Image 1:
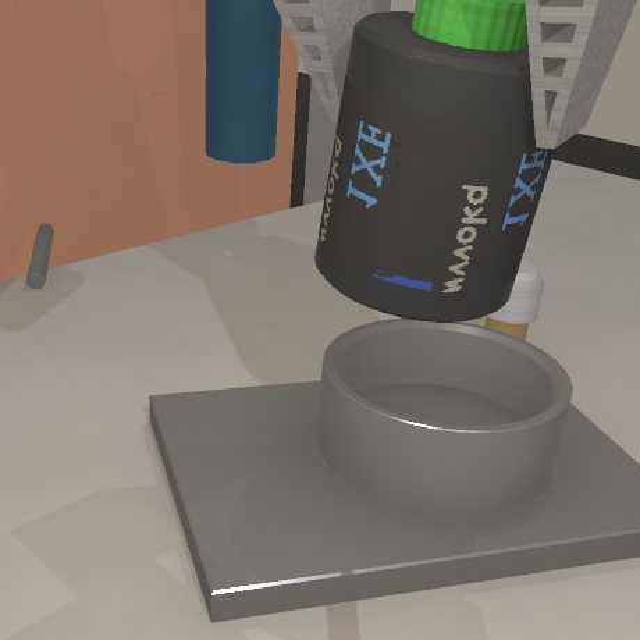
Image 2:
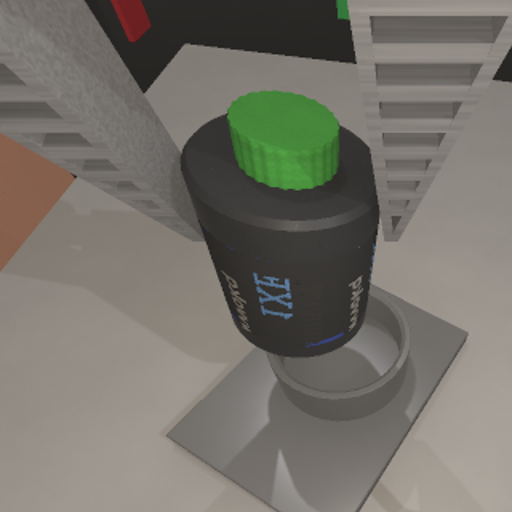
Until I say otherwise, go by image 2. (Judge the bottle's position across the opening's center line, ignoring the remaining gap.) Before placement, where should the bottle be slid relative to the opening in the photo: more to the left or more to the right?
It should be slid more to the right.

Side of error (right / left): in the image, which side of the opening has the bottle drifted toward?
Left

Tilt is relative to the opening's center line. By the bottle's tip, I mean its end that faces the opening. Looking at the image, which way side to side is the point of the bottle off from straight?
Left
